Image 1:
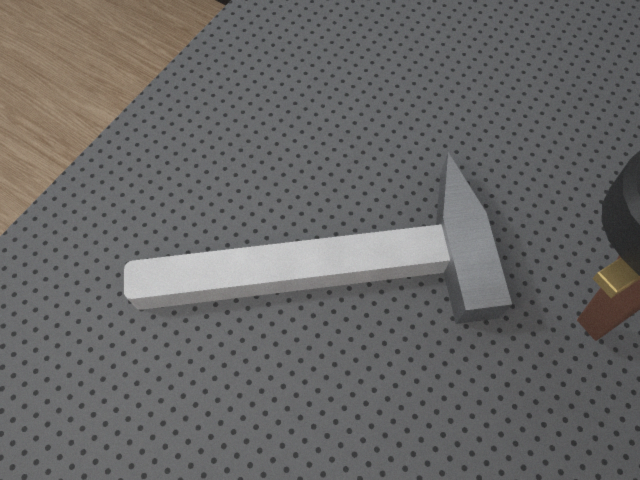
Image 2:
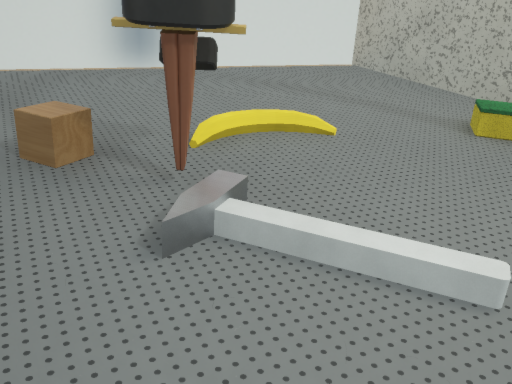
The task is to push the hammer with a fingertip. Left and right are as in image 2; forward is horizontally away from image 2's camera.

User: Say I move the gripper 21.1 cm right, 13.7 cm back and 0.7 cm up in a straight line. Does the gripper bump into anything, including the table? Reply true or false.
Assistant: true
